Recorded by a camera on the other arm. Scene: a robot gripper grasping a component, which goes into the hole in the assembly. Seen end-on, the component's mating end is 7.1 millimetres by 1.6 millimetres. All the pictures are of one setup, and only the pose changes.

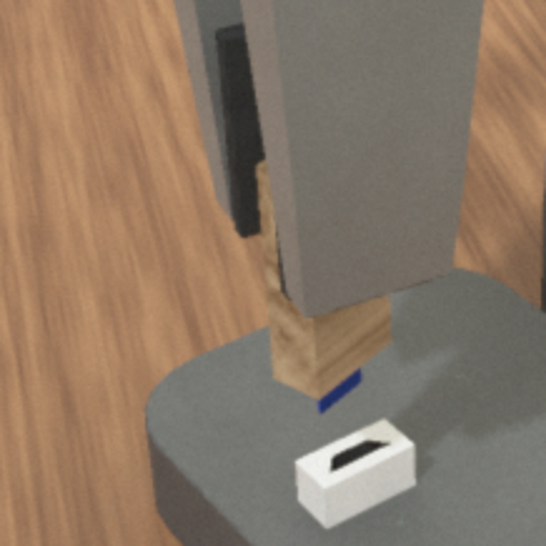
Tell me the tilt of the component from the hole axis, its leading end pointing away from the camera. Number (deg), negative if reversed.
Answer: 0
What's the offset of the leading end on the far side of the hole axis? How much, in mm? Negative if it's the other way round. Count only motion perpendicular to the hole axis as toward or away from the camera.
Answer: -3.7
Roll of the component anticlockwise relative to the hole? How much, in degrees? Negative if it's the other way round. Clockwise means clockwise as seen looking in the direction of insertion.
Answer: 16
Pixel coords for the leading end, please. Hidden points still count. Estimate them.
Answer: (335, 396)
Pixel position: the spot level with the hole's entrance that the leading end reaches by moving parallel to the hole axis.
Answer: (339, 475)

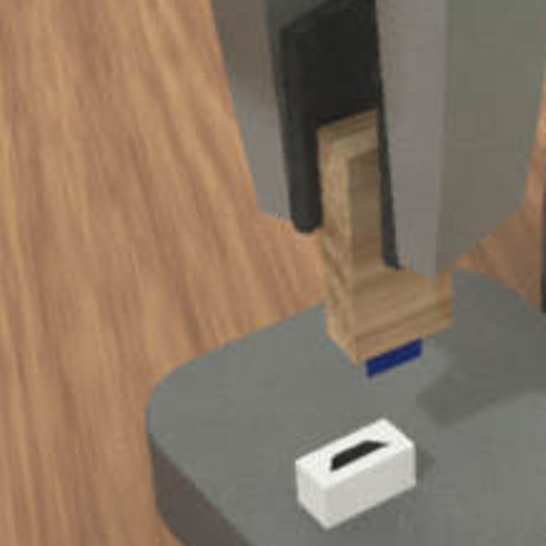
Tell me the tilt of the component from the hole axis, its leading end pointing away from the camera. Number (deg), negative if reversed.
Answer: 2
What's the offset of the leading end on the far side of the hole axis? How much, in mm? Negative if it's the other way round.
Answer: 2.1
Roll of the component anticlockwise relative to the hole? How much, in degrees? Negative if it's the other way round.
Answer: -4
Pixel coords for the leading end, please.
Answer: (390, 363)
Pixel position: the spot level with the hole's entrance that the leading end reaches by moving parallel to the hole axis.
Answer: (393, 439)

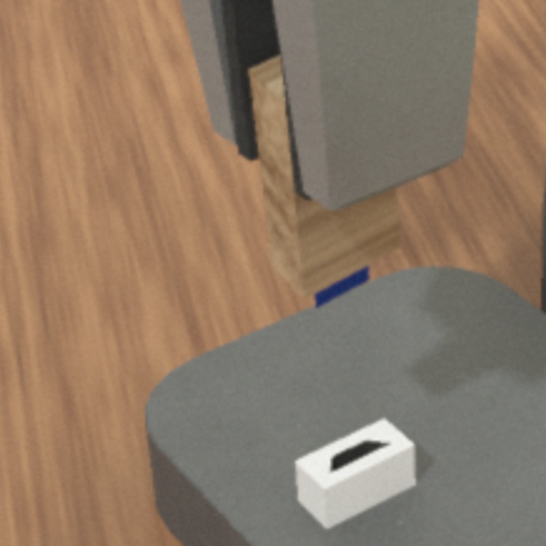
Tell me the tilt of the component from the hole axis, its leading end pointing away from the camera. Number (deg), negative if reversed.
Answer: 9
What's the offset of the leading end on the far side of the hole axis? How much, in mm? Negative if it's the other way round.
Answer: 2.0
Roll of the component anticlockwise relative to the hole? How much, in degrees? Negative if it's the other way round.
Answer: 0
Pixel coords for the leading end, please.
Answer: (338, 290)
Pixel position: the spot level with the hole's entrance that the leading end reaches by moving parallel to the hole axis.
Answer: (347, 442)

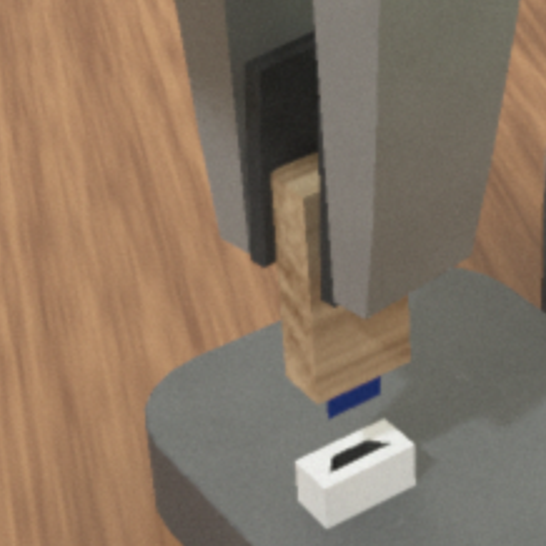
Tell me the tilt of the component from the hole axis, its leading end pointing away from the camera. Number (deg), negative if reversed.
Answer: 0
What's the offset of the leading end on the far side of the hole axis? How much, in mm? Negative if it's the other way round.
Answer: -0.2
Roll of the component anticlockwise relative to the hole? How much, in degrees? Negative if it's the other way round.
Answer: 0
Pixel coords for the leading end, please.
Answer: (350, 403)
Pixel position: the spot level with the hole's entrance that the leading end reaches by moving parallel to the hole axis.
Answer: (353, 454)
